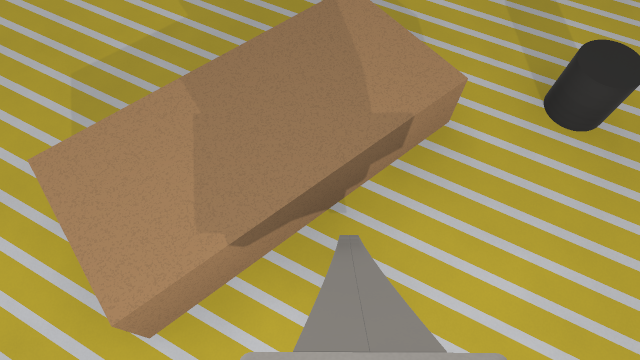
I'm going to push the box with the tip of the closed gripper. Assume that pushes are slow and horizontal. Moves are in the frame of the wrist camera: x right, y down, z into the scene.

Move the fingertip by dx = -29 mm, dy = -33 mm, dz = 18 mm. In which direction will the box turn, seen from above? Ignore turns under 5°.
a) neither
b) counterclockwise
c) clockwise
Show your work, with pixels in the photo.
The push goes from (348, 241) to (289, 170).
In the photo, it goes mostly up.
The center of mass is at (263, 138). Projected to the push's height, it's at (264, 143).
The push's line passes through the center of mass.
Pushing up, through the center of mass, slides it with almost no turn.
Answer: a

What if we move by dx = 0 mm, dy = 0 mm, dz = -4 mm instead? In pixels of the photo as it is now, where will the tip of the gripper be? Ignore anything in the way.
(349, 243)

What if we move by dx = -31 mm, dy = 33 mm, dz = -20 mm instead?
(276, 328)

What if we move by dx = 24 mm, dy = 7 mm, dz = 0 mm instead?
(400, 257)

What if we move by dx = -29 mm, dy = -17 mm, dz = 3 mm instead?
(286, 204)

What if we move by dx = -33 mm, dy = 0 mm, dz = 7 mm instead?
(277, 239)

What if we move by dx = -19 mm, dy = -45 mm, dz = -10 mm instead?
(306, 141)

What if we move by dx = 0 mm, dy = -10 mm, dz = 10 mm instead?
(347, 217)
